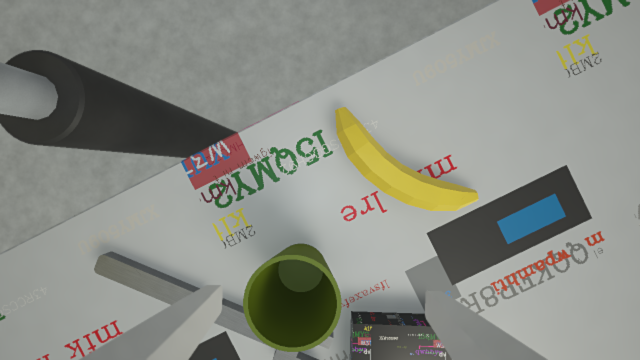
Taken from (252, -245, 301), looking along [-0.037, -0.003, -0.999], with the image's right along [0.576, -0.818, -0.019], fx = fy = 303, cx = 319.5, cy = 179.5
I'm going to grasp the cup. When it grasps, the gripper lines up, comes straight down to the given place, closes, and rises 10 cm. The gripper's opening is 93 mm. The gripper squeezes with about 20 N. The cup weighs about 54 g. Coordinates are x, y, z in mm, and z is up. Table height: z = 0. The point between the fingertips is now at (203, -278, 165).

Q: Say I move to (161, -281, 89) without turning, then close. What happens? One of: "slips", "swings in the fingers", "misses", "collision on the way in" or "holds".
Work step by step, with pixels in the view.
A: Open fingertips: (229, 301) and (359, 305)
Their height above the table: 89 mm
Way in: clear.
Between the pads: nothing. They close 9 mm short of it.
Answer: misses
